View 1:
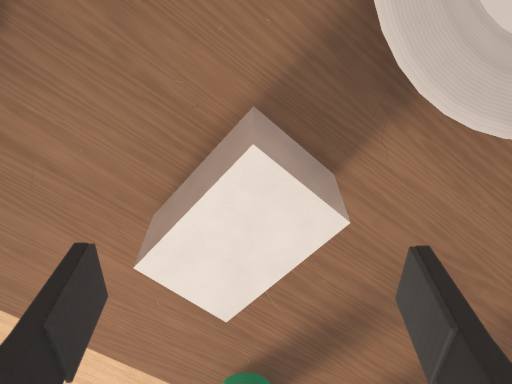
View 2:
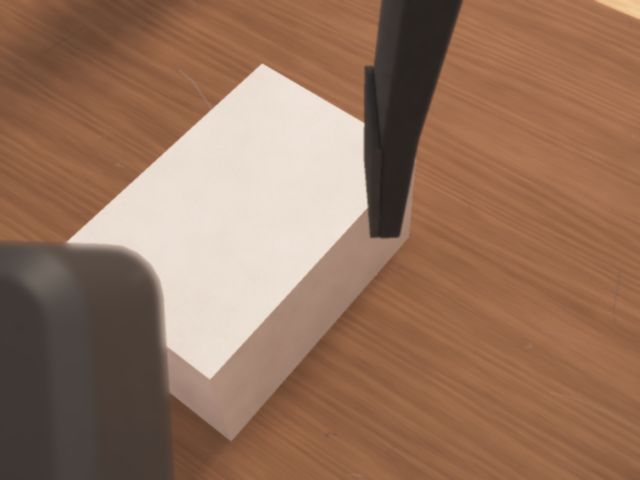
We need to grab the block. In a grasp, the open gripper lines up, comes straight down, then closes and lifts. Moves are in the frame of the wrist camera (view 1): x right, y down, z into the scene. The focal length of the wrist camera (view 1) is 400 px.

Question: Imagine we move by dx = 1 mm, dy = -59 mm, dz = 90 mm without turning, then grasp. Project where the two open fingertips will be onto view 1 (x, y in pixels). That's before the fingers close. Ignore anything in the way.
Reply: (172, 117) and (338, 119)

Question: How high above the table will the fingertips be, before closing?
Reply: 15 mm

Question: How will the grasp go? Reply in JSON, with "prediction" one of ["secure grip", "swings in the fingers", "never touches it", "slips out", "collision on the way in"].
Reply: {"prediction": "slips out"}

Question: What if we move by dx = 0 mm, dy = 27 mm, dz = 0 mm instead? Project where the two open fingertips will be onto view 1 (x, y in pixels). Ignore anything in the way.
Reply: (102, 369) and (401, 371)

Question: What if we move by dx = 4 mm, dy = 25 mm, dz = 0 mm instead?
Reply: (117, 360) and (416, 362)

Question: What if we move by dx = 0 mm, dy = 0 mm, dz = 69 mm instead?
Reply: (161, 240) and (345, 242)

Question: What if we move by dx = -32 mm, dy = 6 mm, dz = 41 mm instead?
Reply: (58, 266) and (277, 268)

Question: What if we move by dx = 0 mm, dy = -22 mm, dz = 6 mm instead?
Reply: (110, 192) and (393, 195)

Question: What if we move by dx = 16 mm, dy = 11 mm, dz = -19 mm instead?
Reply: (139, 332) and (498, 335)
